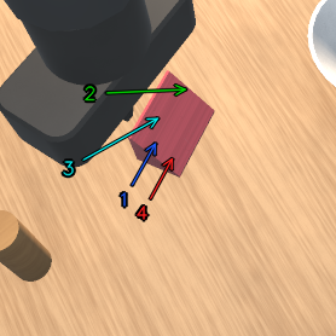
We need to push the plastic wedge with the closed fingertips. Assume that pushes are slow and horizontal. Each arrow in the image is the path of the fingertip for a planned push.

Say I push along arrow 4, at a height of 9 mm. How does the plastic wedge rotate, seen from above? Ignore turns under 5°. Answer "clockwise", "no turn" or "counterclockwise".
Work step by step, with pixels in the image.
The push goes from [150, 198] to [172, 159].
In the image, it goes mostly up.
The center of mass is at [168, 124].
The push's line passes right of the center of mass.
Pushing up, right of the center of mass, turns it counterclockwise.
Answer: counterclockwise
